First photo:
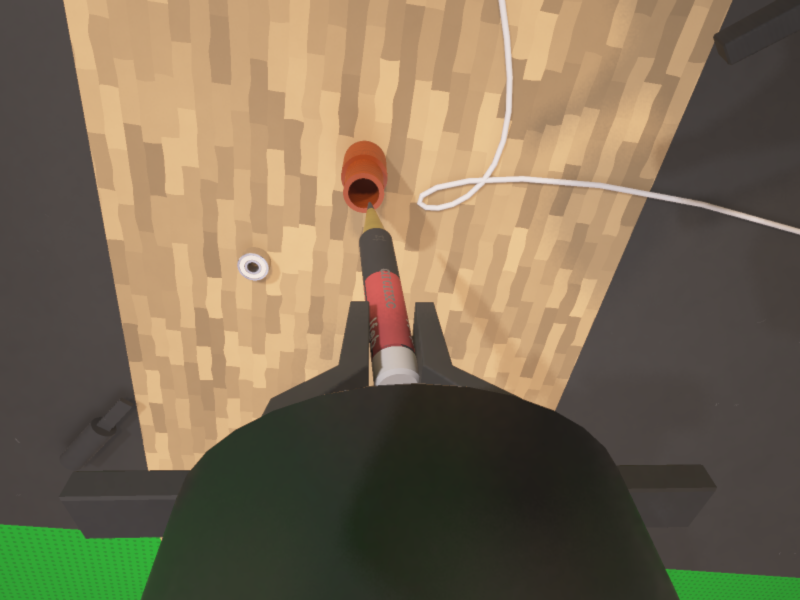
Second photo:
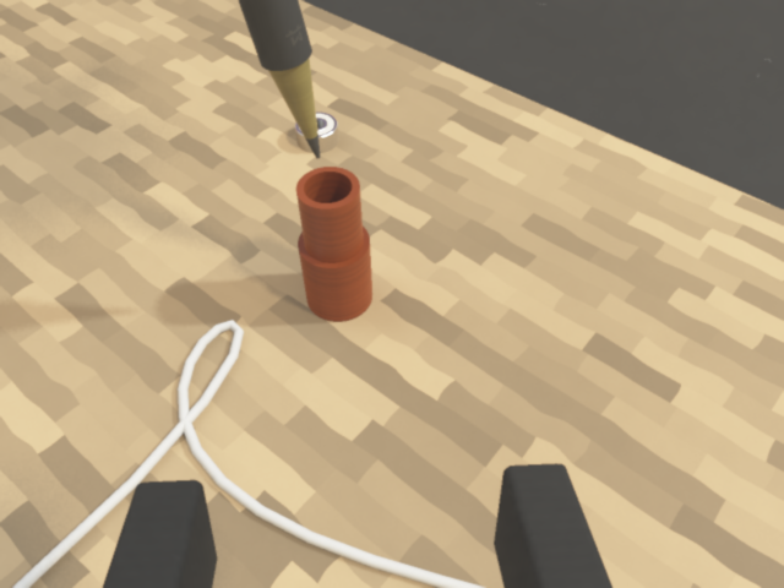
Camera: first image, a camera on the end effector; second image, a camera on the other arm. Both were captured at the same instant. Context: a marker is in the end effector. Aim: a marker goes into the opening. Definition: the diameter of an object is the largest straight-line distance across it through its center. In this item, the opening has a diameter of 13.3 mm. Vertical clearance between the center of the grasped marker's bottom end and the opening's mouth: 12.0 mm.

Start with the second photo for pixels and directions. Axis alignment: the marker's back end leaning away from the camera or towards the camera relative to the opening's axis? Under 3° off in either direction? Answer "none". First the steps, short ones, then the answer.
Leading end at (318, 157)
30 mm back along its center line: (284, 51)
If it were straight, that would be at (305, 50)
The difference has a component of 2.6 px away from the camera
At about 2.35 px/mm, that's 2.6 / 2.35 = 1.1 mm
Its back end leans asin(1.1 / 30) = 2° that way, so its leading end points towards the camera
Answer: none

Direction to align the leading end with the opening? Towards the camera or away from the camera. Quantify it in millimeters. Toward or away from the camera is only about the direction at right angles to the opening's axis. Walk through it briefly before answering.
The second photo: leading end at (318, 157), opening at (327, 187)
The first photo: leading end at (369, 203), opening at (363, 193)
Let g be the gap along the axis, d the offset away from the second photo's camera, and s the offset to the right in the second photo
s ≈ -1.7 mm
In the second photo it looks 7.8 mm out along the axis: 0.76 g + 0.65 d = 7.8
In the first photo it looks 2.6 mm across the axis (right is positive): -0.72 d - 0.7 s = 2.6
Solving: g = 11.9 mm, d = -2.0 mm
Answer: away, 2.0 mm

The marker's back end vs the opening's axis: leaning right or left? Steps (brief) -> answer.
Leading end at (318, 157)
30 mm back along its center line: (284, 51)
If it were straight, that would be at (305, 50)
The difference has a component of 21.2 px left
At about 4.47 px/mm, that's 21.2 / 4.47 = 4.7 mm
Its back end leans asin(4.7 / 30) = 9° that way, so its leading end points right
Answer: left

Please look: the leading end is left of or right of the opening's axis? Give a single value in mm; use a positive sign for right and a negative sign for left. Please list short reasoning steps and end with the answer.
Leading end at (318, 157), opening at (327, 187)
Gap along the axis ≈ 12.0 mm
Pushed straight in, it lands at (322, 192)
Its miss has a component of 6.1 px left
Scale that way ≈ 3.67 px/mm
Offset = 6.1 / 3.67 = 1.7 mm
Answer: -1.7
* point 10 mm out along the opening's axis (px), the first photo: (363, 201)
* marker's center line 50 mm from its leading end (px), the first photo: (381, 277)
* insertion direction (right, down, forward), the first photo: [-0.05, -0.53, 0.85]
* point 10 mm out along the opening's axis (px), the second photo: (324, 157)
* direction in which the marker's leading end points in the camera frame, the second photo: [0.17, 0.64, 0.75]
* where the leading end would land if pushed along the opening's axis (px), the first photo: (369, 193)

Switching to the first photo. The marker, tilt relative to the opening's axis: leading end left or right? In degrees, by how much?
left, 5°

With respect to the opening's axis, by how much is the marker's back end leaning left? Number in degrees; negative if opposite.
-5
